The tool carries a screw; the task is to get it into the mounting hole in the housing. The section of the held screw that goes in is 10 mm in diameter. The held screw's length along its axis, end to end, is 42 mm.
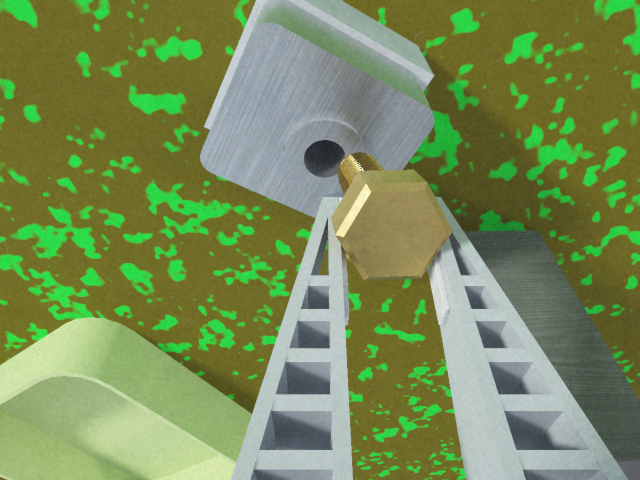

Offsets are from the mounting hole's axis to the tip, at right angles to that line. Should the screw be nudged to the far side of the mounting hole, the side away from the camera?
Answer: Yes
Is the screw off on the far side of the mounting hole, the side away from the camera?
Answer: No
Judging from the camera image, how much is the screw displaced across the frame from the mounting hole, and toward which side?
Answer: 8 mm toward the right
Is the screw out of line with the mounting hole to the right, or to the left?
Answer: right
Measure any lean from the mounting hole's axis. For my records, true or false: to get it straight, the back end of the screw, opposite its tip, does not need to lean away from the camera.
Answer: False
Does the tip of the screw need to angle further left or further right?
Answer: Further right
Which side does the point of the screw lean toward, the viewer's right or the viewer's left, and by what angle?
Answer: The viewer's left, 5°
